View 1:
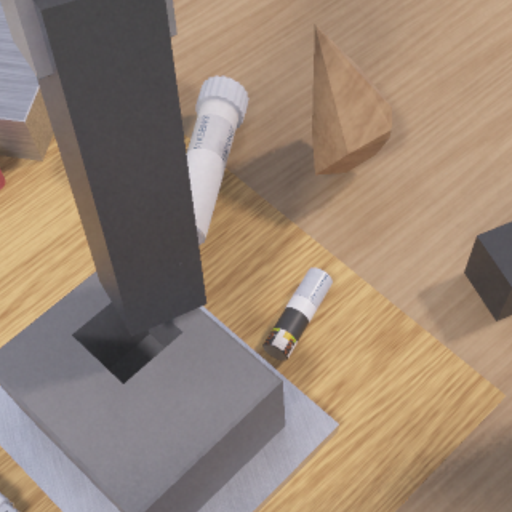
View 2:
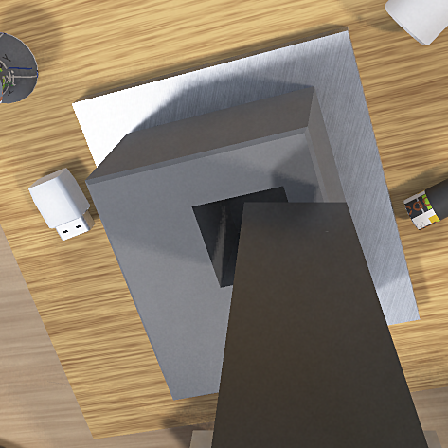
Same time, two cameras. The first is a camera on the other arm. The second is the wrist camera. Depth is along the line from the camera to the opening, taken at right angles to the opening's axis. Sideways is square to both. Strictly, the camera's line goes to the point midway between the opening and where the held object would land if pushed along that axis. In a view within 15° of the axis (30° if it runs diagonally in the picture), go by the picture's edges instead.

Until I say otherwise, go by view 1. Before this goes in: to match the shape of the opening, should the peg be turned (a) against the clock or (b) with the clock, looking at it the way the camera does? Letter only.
a
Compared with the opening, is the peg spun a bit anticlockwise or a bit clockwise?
clockwise
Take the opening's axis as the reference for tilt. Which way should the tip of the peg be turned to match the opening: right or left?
Right
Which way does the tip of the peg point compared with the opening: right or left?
Left
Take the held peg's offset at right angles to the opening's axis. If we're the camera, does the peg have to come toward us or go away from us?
toward us
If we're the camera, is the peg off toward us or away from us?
away from us
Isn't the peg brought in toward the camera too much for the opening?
No
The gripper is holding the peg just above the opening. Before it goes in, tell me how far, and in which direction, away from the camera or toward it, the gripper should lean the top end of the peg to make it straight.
8 degrees, toward the camera
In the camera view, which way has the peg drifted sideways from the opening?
To the right
